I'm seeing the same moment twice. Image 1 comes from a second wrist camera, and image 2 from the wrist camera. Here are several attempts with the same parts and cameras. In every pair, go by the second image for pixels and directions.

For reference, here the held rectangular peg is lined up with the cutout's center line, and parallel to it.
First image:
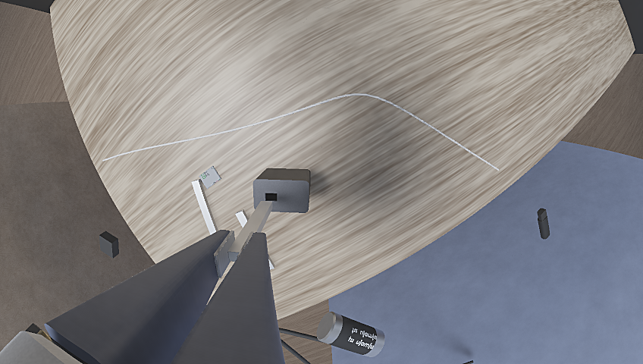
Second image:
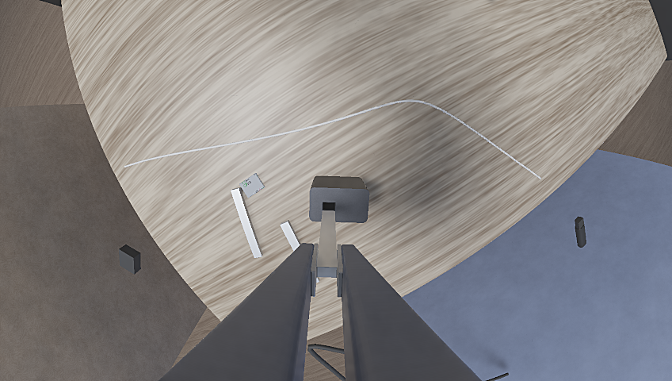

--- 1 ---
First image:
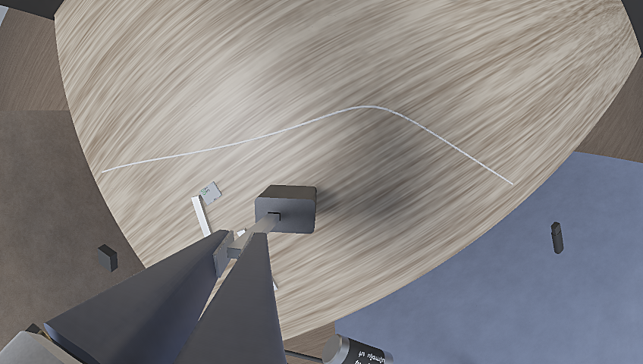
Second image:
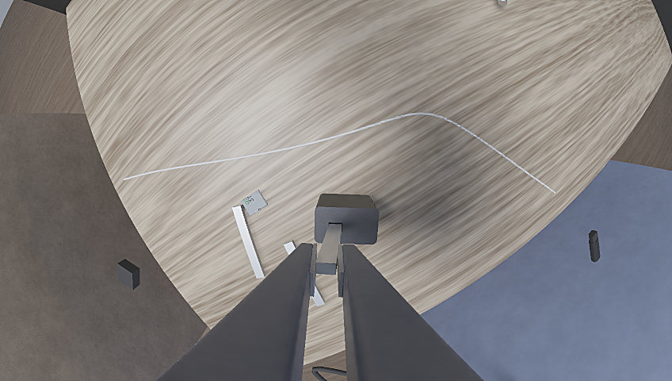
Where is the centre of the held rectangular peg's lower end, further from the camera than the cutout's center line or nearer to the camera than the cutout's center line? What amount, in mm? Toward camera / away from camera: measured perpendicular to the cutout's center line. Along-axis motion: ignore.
Nearer, 0.1 mm
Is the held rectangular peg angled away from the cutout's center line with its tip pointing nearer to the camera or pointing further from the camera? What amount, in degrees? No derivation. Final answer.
Further, 5 deg
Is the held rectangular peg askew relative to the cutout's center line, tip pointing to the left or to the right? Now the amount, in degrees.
Right, 3 deg
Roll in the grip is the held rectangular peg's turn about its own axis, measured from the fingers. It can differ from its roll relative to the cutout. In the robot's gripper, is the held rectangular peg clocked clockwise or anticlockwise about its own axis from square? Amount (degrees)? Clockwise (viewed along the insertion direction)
0 deg
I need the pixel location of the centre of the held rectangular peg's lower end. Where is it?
[335, 227]
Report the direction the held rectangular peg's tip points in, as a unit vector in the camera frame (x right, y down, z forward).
[0.05, -0.09, 0.99]

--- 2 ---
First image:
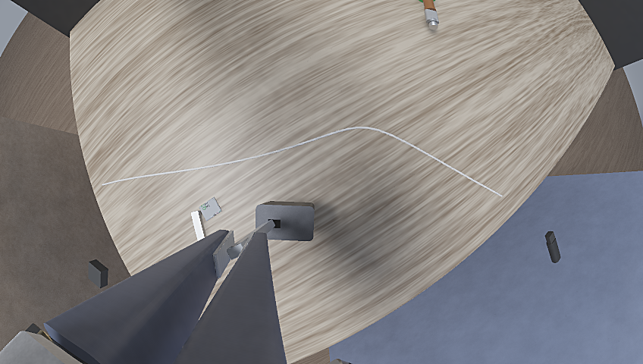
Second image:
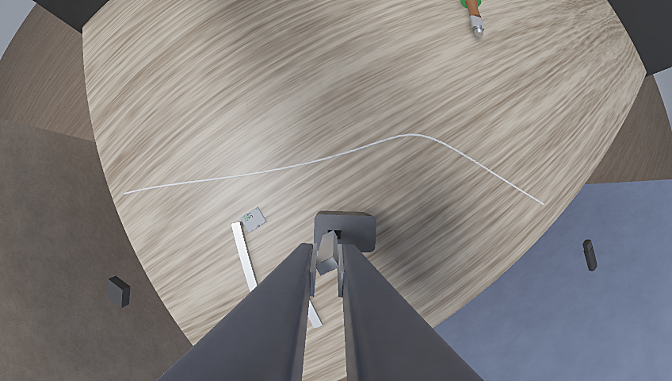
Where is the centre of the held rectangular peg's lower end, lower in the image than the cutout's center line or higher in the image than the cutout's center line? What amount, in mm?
Lower, 0.1 mm
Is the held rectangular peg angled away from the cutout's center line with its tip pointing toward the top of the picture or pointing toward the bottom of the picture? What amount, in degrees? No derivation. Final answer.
Up, 1 deg
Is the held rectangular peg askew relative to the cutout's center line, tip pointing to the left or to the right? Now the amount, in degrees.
Right, 1 deg
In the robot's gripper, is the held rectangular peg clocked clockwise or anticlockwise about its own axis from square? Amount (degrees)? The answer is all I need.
Anticlockwise, 29 deg
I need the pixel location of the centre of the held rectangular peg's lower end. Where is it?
[329, 236]
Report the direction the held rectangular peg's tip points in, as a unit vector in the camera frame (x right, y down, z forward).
[0.00, 0.00, 1.00]

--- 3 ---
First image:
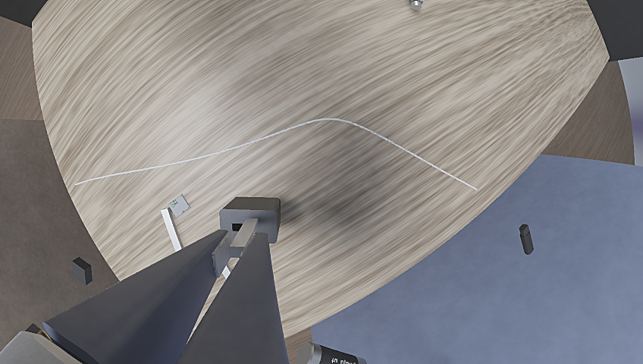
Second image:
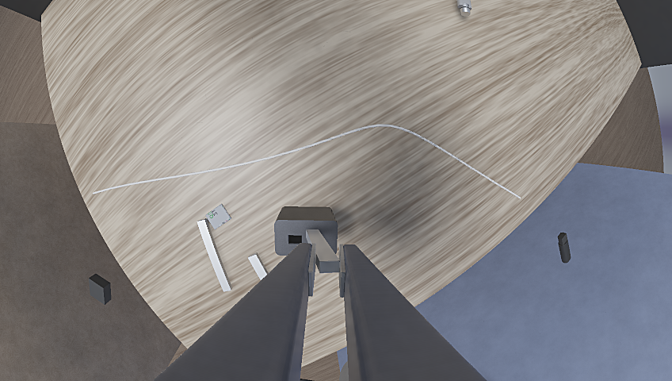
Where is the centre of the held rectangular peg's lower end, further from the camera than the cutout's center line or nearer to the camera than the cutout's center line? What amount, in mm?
Nearer, 6.7 mm
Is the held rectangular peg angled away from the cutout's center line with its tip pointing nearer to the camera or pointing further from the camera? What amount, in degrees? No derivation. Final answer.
Further, 7 deg
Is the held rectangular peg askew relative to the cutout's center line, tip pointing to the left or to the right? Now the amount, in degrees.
Left, 5 deg
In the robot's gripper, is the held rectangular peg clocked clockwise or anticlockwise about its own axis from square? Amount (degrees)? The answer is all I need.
Anticlockwise, 1 deg
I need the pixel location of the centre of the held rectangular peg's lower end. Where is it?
[312, 233]
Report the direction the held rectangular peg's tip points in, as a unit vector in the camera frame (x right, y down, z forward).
[-0.19, -0.03, 0.98]

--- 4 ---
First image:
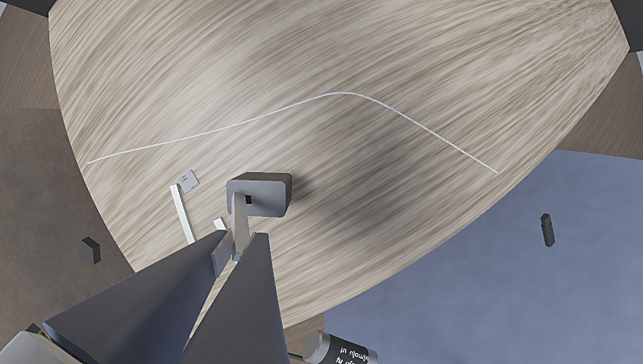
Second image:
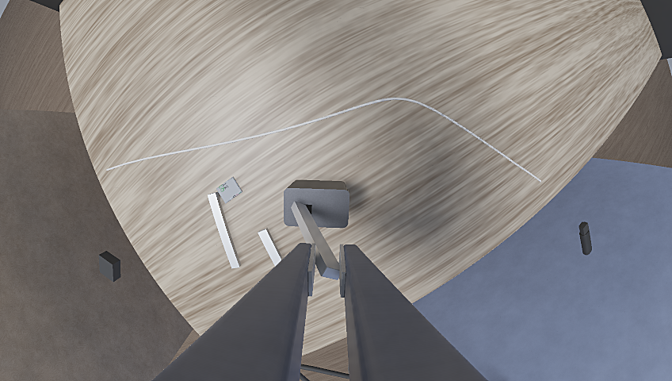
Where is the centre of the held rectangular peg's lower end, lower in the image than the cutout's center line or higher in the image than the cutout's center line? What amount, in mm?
Higher, 2.8 mm
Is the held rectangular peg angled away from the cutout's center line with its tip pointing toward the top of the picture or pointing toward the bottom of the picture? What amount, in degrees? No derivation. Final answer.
Up, 11 deg
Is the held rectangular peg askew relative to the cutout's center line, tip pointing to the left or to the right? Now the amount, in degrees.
Left, 18 deg
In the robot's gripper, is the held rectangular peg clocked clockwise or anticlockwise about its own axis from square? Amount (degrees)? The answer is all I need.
Clockwise, 27 deg
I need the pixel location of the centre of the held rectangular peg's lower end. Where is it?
[298, 206]
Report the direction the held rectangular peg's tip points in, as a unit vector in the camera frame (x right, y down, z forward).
[-0.32, -0.34, 0.88]
